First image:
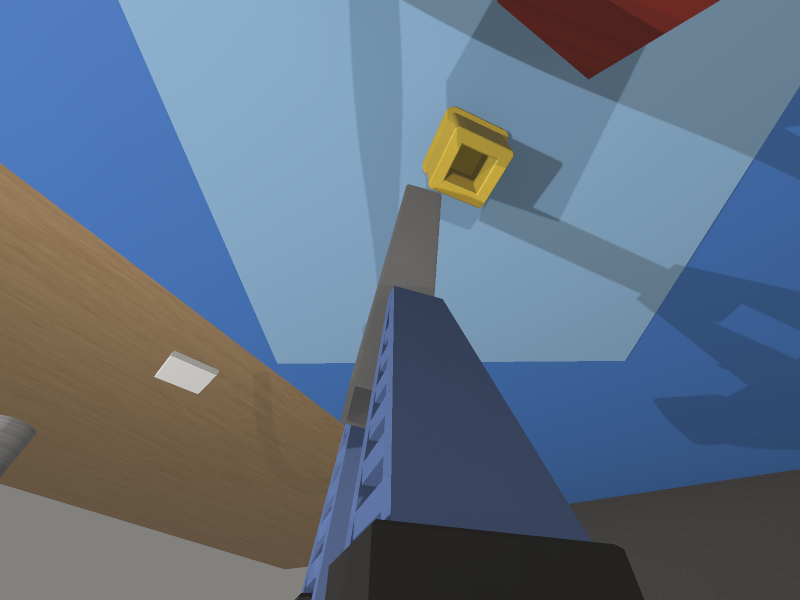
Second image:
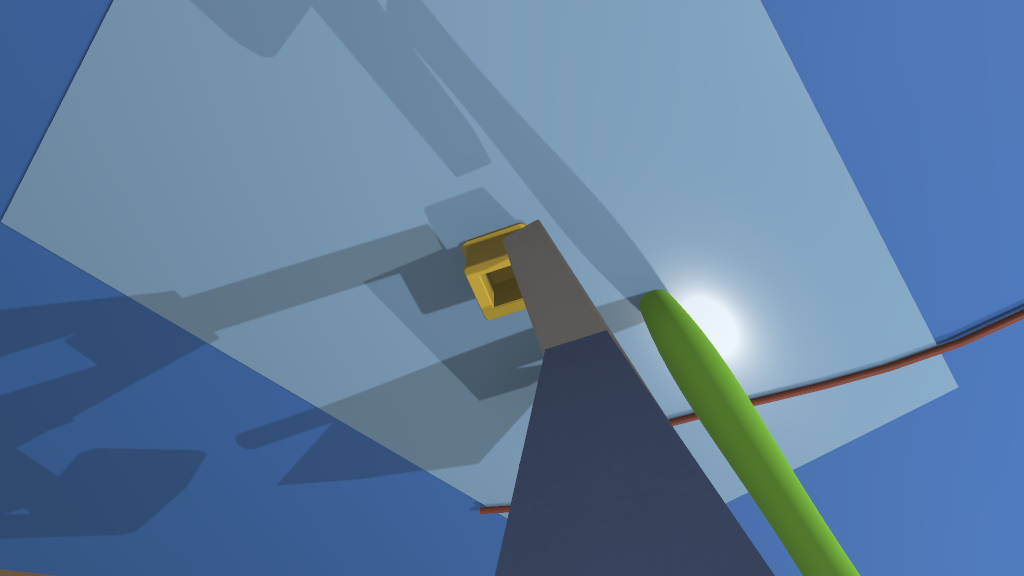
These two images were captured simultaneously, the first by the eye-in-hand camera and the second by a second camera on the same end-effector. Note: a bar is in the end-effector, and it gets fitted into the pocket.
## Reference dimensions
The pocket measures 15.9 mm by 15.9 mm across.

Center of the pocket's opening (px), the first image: [470, 170]
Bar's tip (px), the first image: [419, 205]
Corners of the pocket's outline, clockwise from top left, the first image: [462, 144], [496, 160], [476, 194], [444, 180]
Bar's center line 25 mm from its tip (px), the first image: [414, 234]
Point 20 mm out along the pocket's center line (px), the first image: [477, 191]
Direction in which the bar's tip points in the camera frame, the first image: [0.12, -0.63, 0.77]
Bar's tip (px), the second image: [529, 246]
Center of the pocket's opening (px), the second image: [505, 286]
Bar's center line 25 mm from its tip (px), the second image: [544, 276]
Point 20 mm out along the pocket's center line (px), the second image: [507, 313]
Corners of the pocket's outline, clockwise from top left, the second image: [480, 276], [518, 263], [530, 296], [494, 307]
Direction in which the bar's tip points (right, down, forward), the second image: [-0.15, -0.46, 0.87]
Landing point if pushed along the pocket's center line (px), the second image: [527, 235]
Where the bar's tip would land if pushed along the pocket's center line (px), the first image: [419, 195]
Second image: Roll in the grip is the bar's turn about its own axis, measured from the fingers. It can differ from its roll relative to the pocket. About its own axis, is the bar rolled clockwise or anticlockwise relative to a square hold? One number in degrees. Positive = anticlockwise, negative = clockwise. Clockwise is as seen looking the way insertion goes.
6.8
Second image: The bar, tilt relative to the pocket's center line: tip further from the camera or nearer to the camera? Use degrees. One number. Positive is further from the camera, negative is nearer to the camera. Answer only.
1.2
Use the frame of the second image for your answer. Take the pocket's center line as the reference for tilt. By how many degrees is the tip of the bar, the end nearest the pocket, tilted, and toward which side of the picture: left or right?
6.5° to the left
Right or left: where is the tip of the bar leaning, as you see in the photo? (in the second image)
left
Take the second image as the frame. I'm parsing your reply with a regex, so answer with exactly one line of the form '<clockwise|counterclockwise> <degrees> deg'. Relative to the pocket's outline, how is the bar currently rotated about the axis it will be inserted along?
counterclockwise 9.0 deg
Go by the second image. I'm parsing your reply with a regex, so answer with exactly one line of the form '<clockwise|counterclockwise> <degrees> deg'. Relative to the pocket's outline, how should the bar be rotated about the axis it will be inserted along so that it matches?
clockwise 9.0 deg
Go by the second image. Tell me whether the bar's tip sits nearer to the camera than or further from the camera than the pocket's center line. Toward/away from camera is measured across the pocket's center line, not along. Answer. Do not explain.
Nearer
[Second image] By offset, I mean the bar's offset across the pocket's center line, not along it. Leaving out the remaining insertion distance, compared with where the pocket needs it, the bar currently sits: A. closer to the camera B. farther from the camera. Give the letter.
A
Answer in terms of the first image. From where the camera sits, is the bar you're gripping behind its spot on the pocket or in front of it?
Behind
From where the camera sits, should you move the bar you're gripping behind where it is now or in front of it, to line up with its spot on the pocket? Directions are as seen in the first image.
In front
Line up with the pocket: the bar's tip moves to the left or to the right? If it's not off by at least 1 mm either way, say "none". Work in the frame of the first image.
Right
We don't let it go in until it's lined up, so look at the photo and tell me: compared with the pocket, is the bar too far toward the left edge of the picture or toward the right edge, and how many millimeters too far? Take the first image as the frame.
Toward the left edge, 23.0 mm
